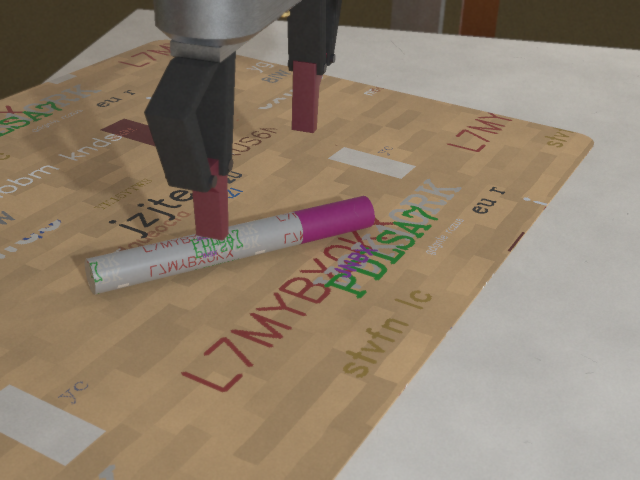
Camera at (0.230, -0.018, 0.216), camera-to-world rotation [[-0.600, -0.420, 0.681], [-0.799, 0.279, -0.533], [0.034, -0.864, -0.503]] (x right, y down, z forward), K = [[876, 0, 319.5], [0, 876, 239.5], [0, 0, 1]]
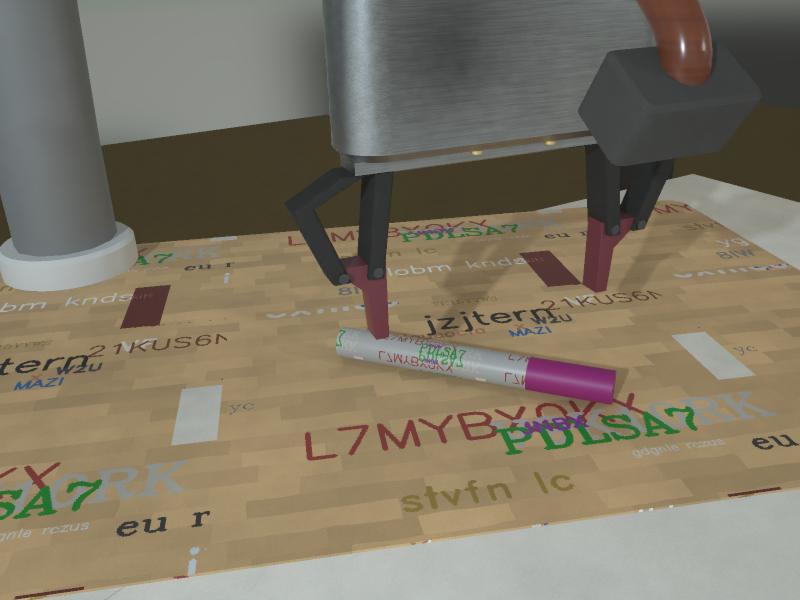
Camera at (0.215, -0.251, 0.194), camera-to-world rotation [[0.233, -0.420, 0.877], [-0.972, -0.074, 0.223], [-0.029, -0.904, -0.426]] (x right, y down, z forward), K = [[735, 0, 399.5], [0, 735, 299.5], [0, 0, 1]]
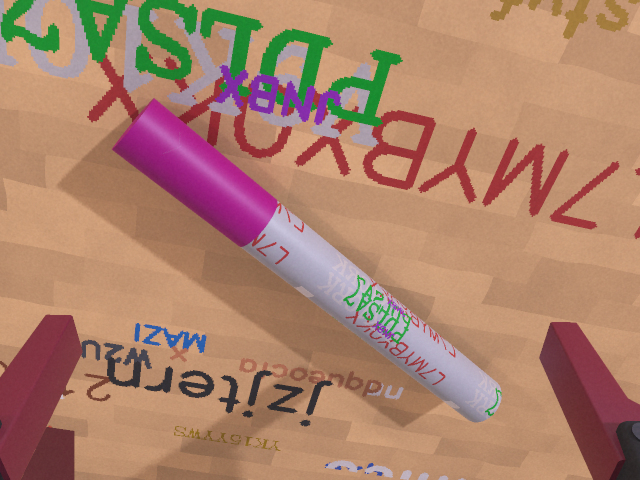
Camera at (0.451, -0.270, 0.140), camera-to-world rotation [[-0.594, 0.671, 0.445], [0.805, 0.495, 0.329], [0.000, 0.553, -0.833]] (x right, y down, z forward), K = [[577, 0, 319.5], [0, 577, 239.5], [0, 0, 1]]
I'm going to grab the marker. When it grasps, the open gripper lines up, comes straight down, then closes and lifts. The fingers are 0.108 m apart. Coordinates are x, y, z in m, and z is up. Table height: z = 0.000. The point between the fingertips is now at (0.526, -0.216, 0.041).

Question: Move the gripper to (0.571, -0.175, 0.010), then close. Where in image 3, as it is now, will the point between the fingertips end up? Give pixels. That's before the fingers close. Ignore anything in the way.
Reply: (332, 405)

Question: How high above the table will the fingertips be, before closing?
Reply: 0.010 m

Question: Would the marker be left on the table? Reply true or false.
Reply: true
